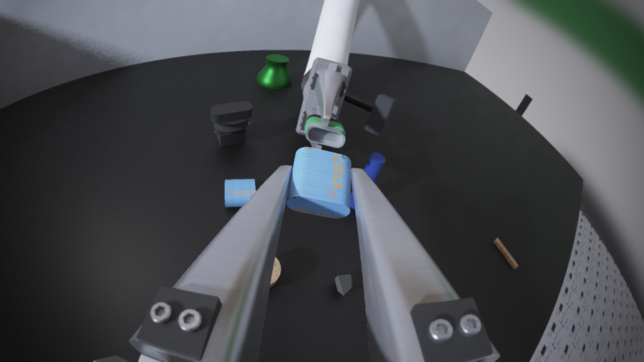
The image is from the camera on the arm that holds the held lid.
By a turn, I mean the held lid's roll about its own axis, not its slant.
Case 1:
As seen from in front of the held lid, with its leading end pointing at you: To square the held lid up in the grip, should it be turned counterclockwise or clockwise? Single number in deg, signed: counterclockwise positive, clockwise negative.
-13
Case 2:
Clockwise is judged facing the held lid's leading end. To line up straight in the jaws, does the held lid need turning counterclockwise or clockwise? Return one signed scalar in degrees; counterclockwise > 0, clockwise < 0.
-13
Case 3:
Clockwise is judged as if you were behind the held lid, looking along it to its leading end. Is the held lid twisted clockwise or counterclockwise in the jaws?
Clockwise
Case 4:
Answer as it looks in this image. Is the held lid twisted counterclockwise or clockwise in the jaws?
Clockwise
